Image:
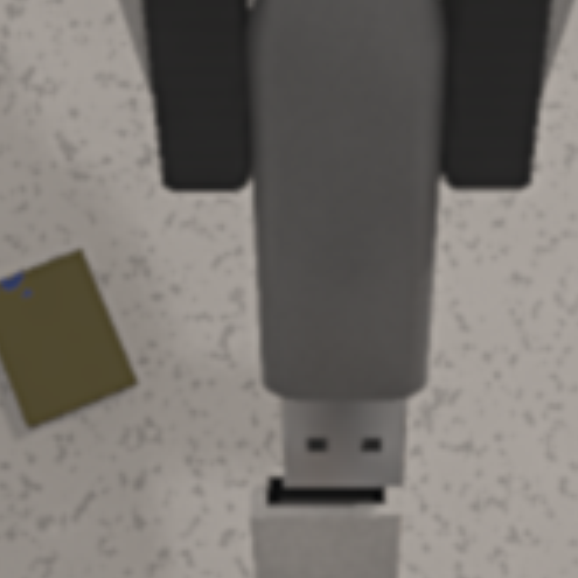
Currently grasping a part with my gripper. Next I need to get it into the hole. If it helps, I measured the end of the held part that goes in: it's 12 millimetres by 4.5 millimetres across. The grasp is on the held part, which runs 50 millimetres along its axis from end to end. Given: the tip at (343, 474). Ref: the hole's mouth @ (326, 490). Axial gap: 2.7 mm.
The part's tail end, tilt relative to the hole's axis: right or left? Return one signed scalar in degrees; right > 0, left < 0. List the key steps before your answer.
Tip at (343, 474)
30 mm back along its center line: (345, 205)
If it were straight, that would be at (343, 206)
The difference has a component of 2.1 px right
At about 11.66 px/mm, that's 2.1 / 11.66 = 0.2 mm
Its tail end leans asin(0.2 / 30) = 0° that way
Final answer: 0
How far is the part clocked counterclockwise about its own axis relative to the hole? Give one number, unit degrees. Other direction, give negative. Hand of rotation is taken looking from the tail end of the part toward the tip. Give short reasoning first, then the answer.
Across its tip, its midline runs from (285, 474) to (402, 474)
Matched to the hole, that would run from (285, 475) to (402, 474)
So it's rolled about 1° clockwise
Final answer: -1
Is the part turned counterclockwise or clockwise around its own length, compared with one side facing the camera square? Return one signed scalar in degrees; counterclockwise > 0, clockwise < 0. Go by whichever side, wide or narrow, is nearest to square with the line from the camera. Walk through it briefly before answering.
Across its tip, its midline runs from (285, 474) to (402, 474)
Square to the camera, that would run from (285, 474) to (402, 475)
So it's rolled about 1° counterclockwise
Final answer: 1
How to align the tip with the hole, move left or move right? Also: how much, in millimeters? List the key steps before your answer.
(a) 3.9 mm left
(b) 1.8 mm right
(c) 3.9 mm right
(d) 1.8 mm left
Tip at (343, 474), hole at (326, 490)
Gap along the axis ≈ 2.7 mm
Pushed straight in, it lands at (343, 494)
Its miss has a component of 17.8 px right
Scale that way ≈ 9.64 px/mm
Offset = 17.8 / 9.64 = 1.8 mm
Final answer: d
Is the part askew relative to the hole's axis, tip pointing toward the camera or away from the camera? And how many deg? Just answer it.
toward, 1°
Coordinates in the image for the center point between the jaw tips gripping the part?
(345, 160)
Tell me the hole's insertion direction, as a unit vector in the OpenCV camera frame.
[0.01, 0.83, 0.56]
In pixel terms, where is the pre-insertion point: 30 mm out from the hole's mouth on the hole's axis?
(322, 231)
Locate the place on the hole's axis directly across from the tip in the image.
(325, 469)
